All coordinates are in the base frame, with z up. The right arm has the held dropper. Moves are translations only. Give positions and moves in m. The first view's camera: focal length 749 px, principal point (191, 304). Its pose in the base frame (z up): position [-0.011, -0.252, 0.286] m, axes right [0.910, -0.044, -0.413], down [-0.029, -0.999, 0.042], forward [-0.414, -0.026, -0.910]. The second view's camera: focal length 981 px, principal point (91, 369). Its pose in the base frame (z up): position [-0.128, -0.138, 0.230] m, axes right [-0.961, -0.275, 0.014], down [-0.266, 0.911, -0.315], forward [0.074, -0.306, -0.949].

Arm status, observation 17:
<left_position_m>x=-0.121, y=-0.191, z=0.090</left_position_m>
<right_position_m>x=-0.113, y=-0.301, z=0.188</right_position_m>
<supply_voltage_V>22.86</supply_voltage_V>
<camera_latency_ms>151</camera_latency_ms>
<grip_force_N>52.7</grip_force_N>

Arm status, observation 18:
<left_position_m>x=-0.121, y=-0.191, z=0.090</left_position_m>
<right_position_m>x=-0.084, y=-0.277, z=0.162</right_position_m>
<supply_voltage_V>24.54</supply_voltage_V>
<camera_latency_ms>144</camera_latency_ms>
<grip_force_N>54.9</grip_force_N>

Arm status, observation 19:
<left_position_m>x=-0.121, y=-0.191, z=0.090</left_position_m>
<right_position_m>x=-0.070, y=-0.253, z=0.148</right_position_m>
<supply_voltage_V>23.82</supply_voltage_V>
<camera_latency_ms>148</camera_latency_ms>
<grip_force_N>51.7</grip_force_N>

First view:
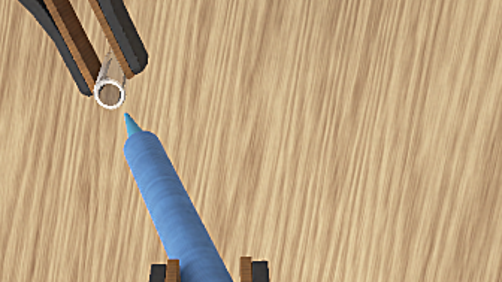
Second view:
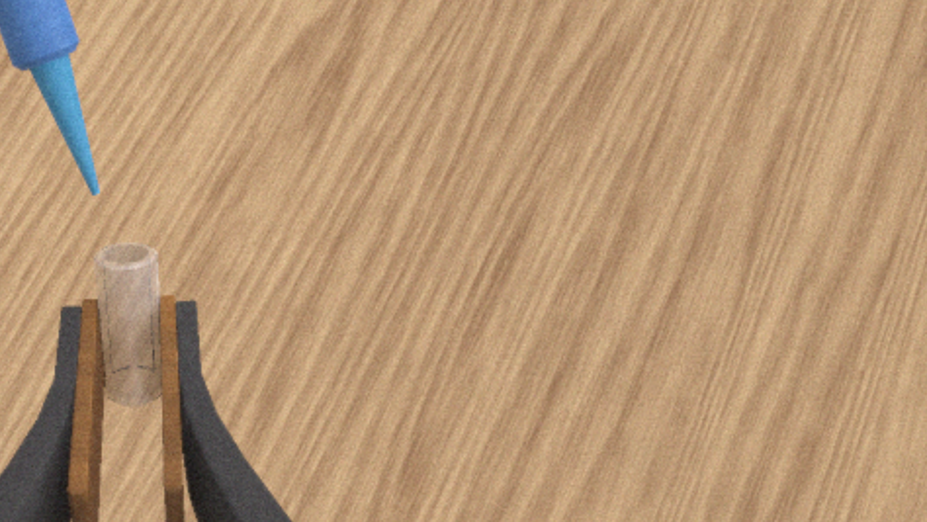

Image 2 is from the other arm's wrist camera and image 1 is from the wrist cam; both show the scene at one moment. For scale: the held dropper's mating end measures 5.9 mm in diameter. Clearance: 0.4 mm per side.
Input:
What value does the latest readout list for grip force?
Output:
51.7 N
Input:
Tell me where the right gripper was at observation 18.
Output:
x=-0.084, y=-0.277, z=0.162
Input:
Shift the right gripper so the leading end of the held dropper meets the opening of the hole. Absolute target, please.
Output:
x=-0.076, y=-0.246, z=0.146
